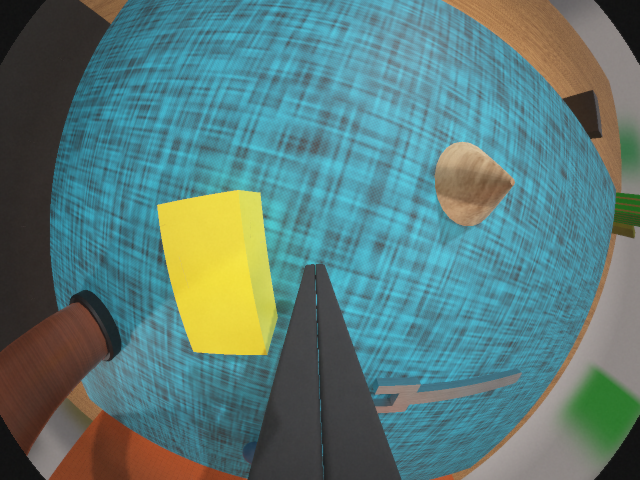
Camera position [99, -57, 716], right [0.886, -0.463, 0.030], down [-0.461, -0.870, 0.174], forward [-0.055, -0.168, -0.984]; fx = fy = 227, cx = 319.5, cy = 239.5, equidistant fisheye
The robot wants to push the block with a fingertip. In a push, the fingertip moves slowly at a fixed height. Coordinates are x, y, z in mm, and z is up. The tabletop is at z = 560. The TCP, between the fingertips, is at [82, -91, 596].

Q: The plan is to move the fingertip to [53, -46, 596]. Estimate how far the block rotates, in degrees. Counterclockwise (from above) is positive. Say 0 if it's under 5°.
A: 21
